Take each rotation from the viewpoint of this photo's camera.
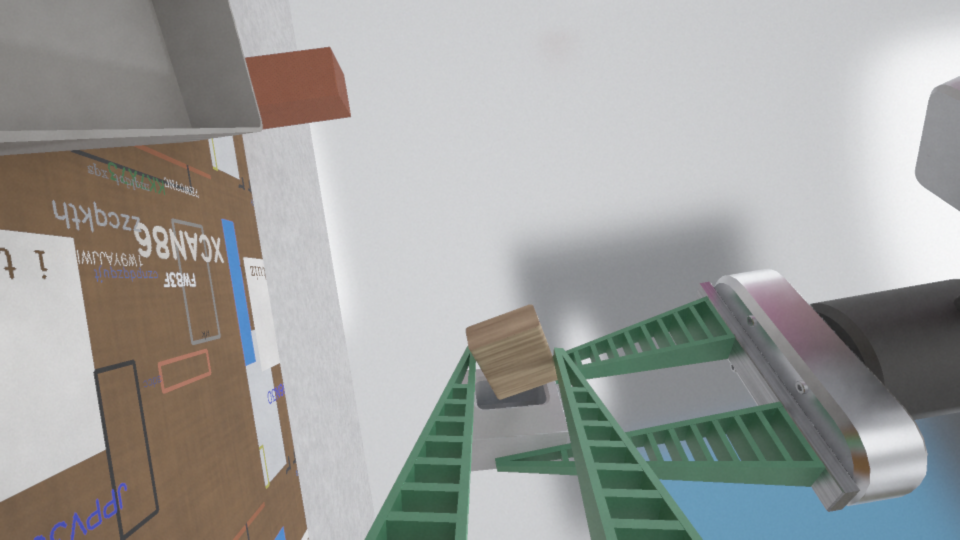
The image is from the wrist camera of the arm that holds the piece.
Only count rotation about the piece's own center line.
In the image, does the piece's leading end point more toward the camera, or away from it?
Away

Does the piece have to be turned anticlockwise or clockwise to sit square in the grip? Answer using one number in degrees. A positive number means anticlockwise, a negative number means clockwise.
-12

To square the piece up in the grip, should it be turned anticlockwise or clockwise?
Clockwise
